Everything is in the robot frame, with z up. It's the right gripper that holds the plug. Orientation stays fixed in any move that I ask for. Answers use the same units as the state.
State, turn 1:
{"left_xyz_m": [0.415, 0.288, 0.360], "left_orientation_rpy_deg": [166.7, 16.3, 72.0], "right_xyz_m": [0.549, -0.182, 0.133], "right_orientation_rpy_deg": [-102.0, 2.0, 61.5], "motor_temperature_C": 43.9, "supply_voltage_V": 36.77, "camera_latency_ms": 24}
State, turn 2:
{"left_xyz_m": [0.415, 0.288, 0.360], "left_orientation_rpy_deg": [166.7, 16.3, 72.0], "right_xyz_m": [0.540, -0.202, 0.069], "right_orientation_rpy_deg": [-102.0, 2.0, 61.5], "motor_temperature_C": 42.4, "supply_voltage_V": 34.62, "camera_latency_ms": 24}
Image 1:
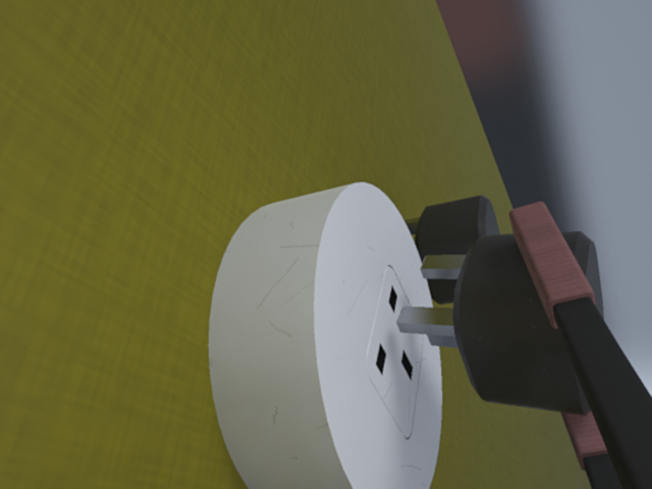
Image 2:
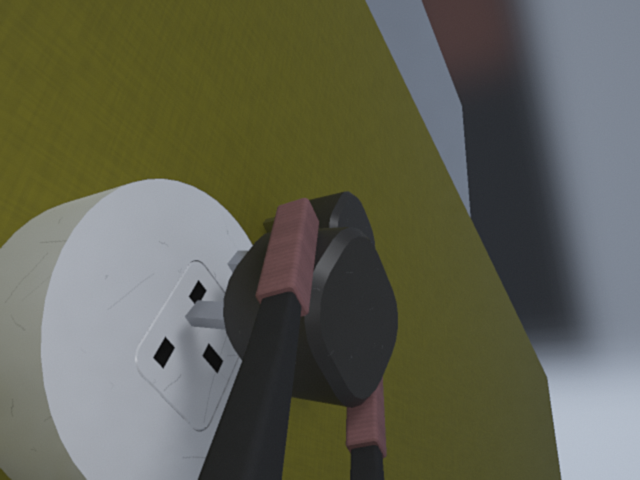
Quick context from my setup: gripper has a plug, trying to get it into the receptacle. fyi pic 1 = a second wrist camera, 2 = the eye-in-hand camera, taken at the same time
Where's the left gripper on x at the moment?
0.415
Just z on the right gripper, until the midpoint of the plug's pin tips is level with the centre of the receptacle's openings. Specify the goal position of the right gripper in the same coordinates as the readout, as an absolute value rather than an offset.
[0.540, -0.202, 0.063]
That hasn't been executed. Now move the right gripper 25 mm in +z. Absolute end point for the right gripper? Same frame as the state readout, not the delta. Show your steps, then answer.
Now at [0.540, -0.202, 0.069]
Move by [0.000, 0.000, 0.025]
x: 0.540 + 0.000 = 0.540
y: -0.202 + 0.000 = -0.202
z: 0.069 + 0.025 = 0.094
Answer: [0.540, -0.202, 0.094]
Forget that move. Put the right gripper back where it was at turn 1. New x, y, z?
[0.549, -0.182, 0.133]
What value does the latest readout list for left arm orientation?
[166.7, 16.3, 72.0]
